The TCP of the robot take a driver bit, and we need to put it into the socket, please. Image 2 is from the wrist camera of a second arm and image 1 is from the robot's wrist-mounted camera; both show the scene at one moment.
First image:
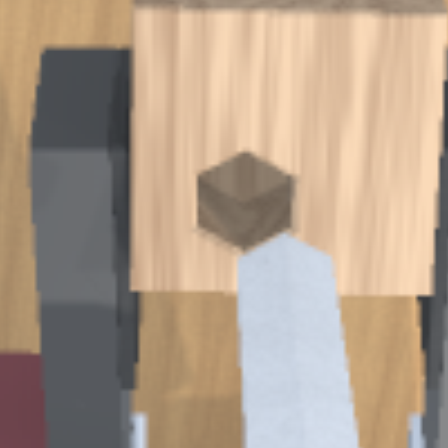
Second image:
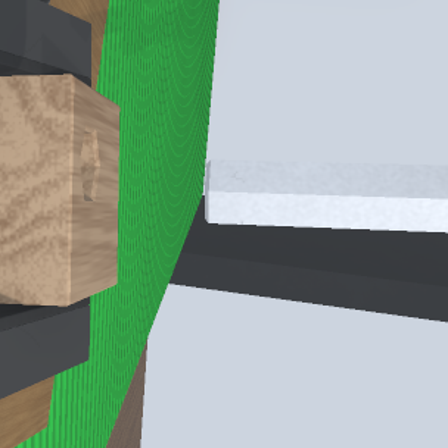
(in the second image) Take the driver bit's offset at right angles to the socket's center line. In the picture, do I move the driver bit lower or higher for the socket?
Move it higher in the picture.
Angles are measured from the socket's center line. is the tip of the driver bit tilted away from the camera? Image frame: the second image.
no
